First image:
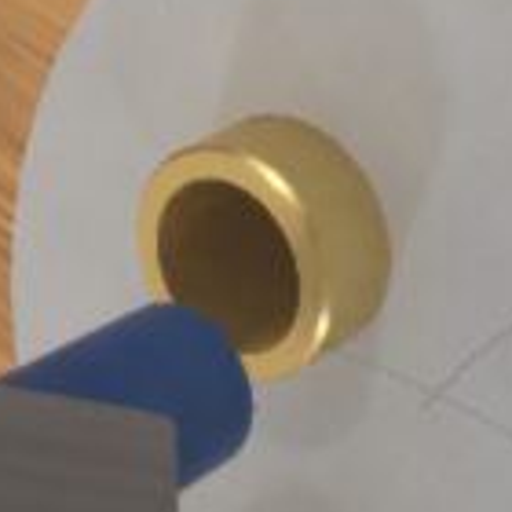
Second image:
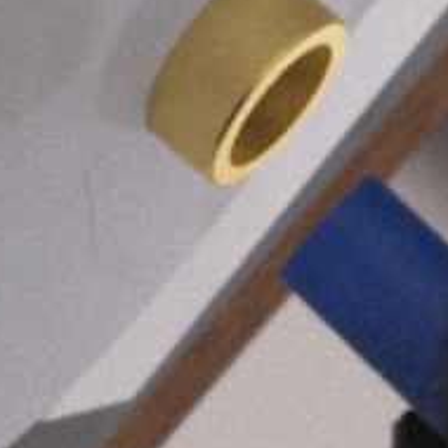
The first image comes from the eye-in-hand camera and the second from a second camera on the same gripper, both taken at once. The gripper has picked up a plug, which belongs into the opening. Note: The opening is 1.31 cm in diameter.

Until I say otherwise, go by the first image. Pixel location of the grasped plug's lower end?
(180, 386)
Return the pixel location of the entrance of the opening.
(225, 268)
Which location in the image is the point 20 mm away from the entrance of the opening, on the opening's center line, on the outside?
(18, 378)
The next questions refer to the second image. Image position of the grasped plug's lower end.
(327, 226)
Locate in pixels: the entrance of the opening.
(281, 106)
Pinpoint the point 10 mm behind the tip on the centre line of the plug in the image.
(415, 311)
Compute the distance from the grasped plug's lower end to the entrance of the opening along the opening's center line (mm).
9.7
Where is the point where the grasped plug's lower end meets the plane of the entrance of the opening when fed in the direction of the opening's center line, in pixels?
(236, 148)
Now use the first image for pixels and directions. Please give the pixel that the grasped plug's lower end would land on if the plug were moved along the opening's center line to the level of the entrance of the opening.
(274, 332)
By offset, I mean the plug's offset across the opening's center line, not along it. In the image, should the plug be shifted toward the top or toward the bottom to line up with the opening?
Toward the top
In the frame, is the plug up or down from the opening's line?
It's down from the line in the frame.
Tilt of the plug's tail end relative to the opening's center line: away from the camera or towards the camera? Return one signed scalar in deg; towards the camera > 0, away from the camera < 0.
+5.4
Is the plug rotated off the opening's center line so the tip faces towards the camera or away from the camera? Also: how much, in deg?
5.4° away
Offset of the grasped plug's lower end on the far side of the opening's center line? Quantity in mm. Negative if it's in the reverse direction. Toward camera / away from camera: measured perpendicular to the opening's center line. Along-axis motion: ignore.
-1.2
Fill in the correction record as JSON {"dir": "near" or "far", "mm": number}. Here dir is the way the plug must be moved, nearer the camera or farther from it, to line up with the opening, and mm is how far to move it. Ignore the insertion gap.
{"dir": "far", "mm": 1.2}
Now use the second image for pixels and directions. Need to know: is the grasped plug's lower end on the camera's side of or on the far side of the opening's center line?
Camera's side
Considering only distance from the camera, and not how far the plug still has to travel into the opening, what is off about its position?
It is too close to the camera
